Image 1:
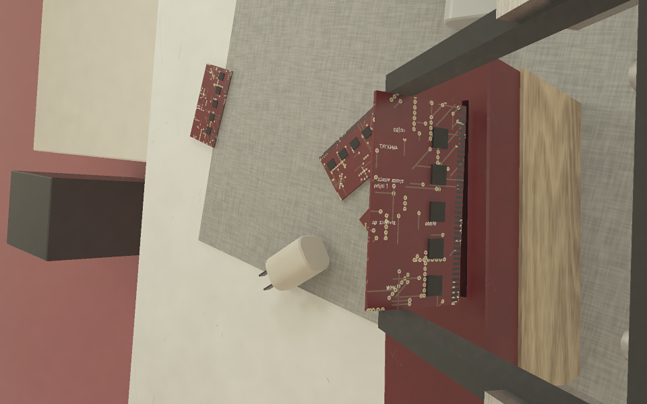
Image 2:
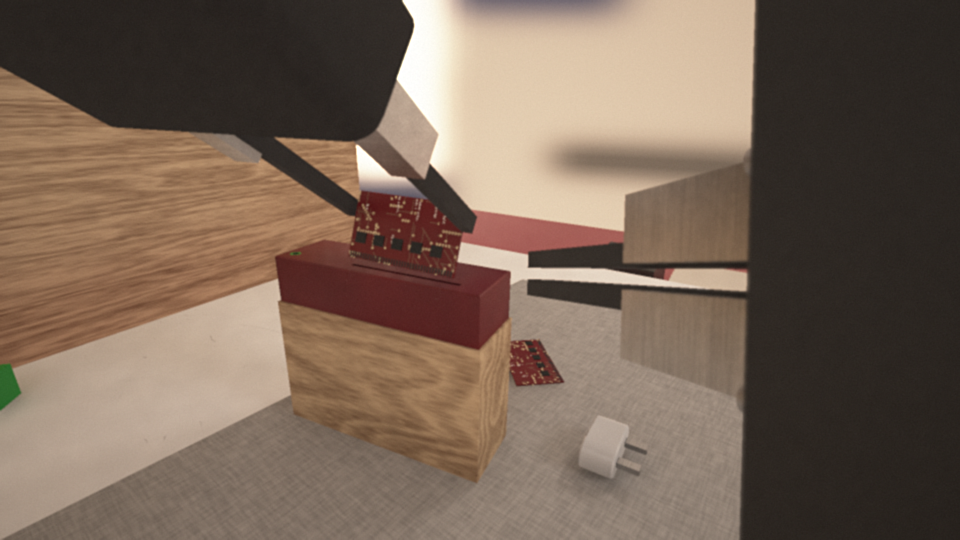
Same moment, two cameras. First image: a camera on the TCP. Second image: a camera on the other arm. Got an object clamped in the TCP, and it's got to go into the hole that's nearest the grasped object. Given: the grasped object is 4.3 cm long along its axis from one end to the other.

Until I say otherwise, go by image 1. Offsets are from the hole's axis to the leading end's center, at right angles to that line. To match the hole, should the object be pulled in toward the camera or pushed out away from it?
Pushed out

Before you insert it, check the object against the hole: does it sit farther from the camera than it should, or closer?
Closer

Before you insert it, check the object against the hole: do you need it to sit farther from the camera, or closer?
Farther

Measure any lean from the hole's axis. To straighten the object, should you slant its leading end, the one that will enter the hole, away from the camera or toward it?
away

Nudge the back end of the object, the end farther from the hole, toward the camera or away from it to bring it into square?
Toward the camera

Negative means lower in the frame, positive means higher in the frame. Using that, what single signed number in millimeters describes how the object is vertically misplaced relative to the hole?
-2.8 mm
